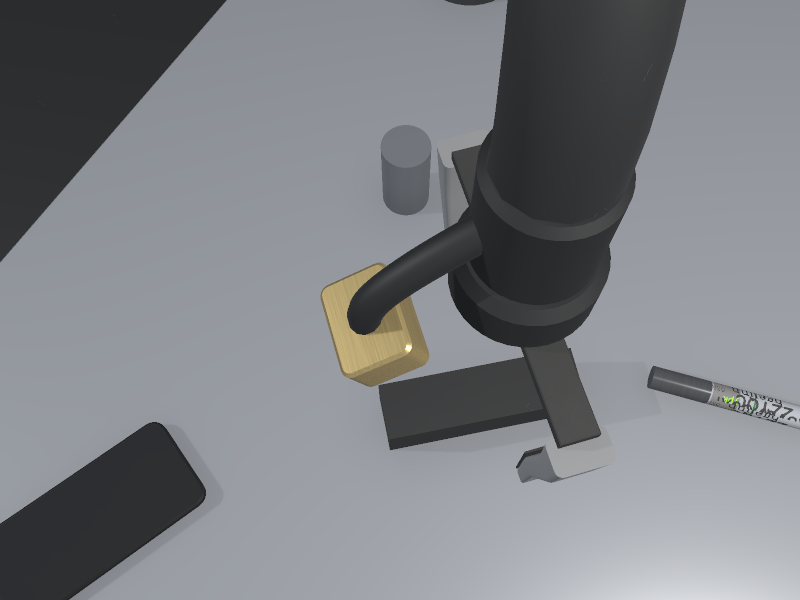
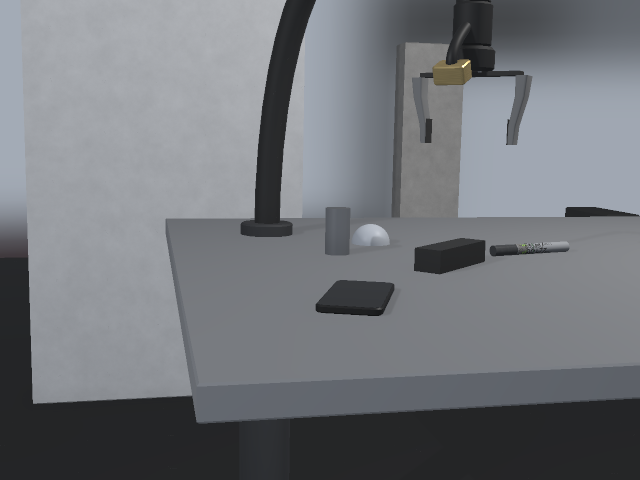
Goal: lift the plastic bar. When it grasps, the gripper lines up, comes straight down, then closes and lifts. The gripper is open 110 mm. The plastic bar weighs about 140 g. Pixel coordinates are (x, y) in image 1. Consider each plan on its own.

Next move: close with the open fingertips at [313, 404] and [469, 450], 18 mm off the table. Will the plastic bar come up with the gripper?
No.

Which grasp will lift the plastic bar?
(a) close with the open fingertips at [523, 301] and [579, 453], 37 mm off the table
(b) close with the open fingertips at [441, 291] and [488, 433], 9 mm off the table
(b)

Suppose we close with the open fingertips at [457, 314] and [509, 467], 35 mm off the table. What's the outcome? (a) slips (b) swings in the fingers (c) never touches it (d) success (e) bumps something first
c
